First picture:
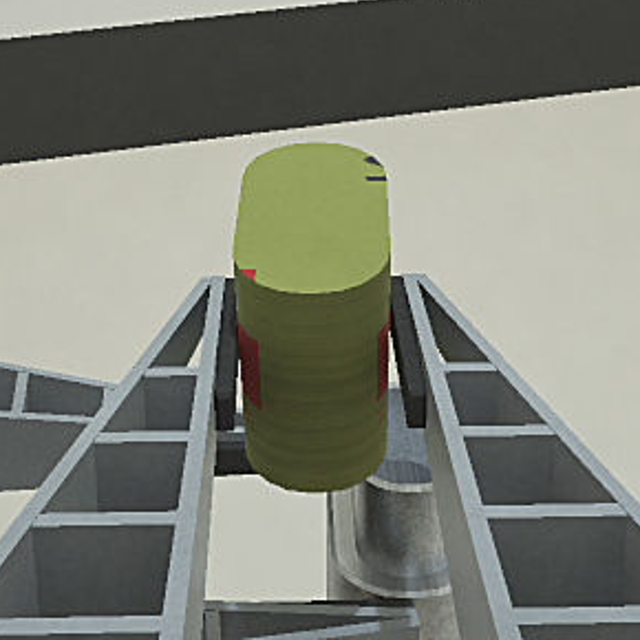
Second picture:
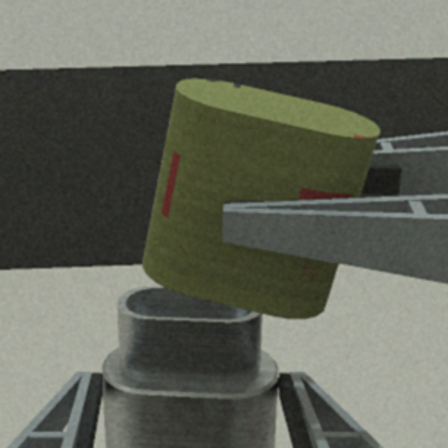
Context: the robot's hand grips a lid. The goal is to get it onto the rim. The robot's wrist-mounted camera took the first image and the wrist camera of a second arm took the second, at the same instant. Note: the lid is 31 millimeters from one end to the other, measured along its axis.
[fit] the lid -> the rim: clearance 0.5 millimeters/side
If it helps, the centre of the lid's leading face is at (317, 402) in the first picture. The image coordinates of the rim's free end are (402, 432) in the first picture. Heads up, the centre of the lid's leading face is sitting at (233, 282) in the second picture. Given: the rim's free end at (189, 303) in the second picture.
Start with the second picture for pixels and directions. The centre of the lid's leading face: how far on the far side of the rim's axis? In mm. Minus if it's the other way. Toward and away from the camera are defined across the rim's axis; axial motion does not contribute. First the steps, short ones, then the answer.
The second picture: leading end at (233, 282), rim at (189, 303)
The first picture: leading end at (317, 402), rim at (402, 432)
Let g be the gap along the axis, d the offset away from the second picture's camera, and s the offset to the right in the second picture
s ≈ 7.8 mm
In the second picture it looks 3.5 mm out along the axis: 0.9 g + 0.44 d - 0.01 s = 3.5
In the first picture it looks -11.4 mm across the axis (right is positive): 0.99 d + 0.17 s = -11.4
Solving: g = 10.3 mm, d = -12.9 mm
Answer: -12.9
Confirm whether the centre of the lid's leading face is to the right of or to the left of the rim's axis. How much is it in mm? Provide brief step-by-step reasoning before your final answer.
Leading end at (233, 282), rim at (189, 303)
Gap along the axis ≈ 10.4 mm
Pushed straight on, it lands at (232, 336)
Its miss has a component of 43.1 px to the right
Scale that way ≈ 5.51 px/mm
Offset = 43.1 / 5.51 = 7.8 mm
Answer: 7.8 mm right
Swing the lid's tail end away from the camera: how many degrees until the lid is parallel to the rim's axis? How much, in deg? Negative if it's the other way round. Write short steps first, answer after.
If it were straight, the lid would be seen about 65° from end-on
It's seen about 64° from end-on
Its tail end leans 65 - 64 = 1° nearer to the camera, so its leading end points further from the camera
Answer: +1
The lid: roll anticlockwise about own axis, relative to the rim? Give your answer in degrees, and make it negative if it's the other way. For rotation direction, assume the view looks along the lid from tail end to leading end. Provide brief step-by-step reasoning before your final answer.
Across its leading end, its midline runs from (143, 260) to (325, 304)
Matched to the rim, that would run from (142, 262) to (325, 302)
So it's rolled about 3° clockwise
Answer: -3
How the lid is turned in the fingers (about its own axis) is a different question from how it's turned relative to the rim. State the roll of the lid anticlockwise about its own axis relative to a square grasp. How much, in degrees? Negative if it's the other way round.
-3
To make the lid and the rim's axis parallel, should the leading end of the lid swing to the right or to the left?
Right
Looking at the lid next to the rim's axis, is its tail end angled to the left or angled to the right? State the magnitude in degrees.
11° right
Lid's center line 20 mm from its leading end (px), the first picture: (314, 282)
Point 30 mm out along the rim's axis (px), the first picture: (407, 239)
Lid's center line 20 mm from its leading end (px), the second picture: (261, 172)
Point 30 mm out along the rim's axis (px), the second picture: (189, 148)
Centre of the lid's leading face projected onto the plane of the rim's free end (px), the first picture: (317, 470)
